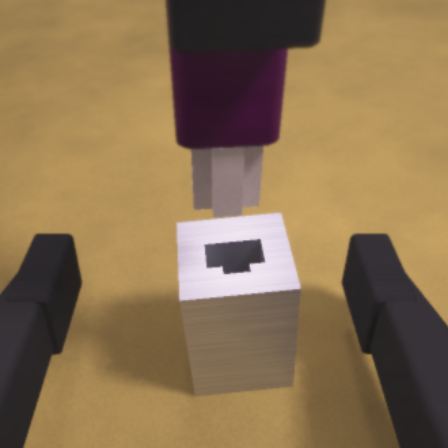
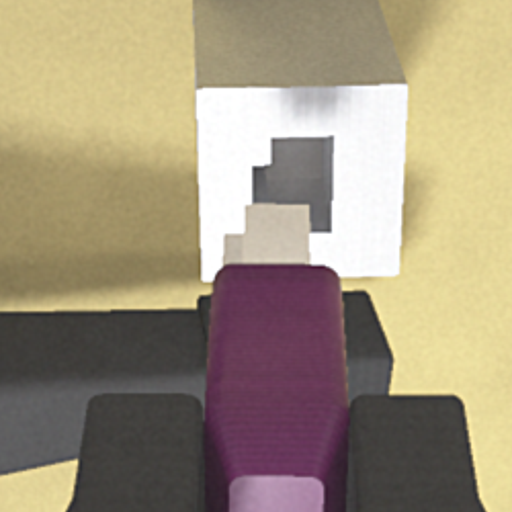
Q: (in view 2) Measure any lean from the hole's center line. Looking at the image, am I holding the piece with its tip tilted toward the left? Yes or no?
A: No
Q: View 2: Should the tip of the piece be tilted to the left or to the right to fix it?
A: The tip should be tilted to the left.
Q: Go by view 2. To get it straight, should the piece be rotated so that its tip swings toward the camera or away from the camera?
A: Away from the camera
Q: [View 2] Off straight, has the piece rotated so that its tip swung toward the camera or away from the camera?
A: Toward the camera
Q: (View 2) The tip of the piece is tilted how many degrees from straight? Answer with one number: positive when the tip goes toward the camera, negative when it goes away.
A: +2°
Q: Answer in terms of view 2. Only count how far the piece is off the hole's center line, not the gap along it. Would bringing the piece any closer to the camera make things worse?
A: Yes
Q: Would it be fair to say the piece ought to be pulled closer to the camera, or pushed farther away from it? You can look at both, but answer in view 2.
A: pushed
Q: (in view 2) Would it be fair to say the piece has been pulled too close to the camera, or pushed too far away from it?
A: pulled
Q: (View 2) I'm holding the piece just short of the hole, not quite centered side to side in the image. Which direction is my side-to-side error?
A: Leftward.
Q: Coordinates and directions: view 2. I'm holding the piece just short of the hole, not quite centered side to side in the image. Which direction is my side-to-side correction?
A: Rightward.
